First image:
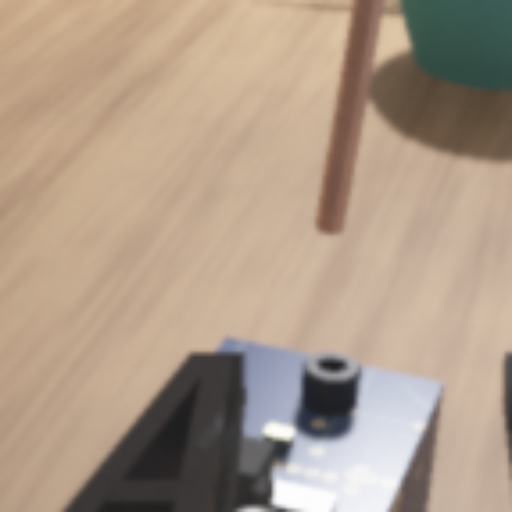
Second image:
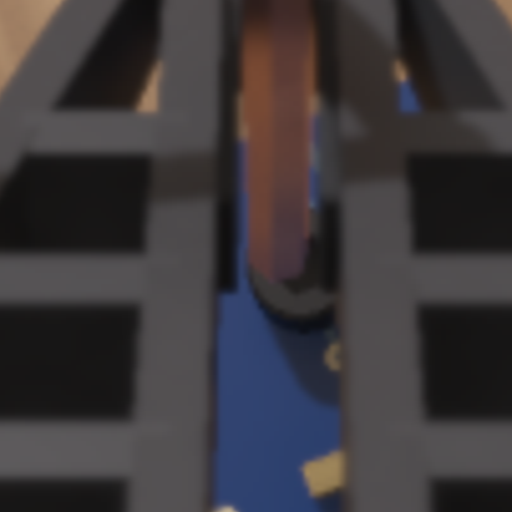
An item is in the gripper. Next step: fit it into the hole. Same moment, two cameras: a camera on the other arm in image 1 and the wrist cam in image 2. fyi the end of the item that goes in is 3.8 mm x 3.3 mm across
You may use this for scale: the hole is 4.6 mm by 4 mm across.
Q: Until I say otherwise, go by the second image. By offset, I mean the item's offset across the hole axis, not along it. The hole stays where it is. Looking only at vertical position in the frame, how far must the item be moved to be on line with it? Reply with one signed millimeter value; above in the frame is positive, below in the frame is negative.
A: +3.6 mm
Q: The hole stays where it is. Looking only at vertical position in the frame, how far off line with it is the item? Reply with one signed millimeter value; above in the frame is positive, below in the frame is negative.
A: -3.6 mm
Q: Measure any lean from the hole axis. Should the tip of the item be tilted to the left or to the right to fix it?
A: The tip should be tilted to the right.
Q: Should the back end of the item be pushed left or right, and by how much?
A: Left, 4°
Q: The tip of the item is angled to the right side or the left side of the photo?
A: It is angled to the left side.
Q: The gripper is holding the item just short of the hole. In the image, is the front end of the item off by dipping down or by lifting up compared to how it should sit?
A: down
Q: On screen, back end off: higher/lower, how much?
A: Higher, 2°
